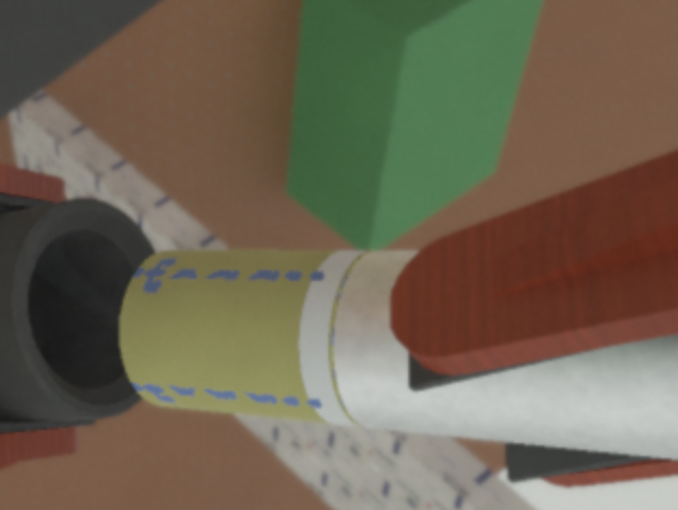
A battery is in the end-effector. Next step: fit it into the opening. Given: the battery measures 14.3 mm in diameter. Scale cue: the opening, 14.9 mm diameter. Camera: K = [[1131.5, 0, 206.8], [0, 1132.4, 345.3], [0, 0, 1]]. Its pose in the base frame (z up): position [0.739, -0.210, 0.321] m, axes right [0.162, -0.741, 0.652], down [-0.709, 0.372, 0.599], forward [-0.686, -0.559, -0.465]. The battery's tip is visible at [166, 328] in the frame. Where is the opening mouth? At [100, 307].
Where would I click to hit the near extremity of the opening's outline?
[40, 313]
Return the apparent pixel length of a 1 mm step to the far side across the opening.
7.7
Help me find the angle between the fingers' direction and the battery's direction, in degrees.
17
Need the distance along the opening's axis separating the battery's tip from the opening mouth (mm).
4.8
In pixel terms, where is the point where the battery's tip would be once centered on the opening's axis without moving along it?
[138, 303]
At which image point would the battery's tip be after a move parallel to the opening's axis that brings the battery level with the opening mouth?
[128, 331]
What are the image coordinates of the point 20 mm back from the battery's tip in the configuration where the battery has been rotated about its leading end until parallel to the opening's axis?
[351, 310]
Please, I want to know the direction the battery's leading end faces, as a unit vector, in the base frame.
[-0.49, 0.26, -0.83]
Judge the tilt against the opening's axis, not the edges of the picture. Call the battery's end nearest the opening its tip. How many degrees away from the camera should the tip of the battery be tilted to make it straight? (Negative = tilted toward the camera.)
4°
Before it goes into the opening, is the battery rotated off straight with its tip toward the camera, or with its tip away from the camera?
It's rotated with its tip toward the camera.
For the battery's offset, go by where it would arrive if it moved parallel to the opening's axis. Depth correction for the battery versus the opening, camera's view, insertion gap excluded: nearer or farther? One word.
nearer
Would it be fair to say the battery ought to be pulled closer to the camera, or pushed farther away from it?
pulled
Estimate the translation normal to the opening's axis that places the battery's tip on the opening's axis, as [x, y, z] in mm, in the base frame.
[3.0, 2.4, -1.6]
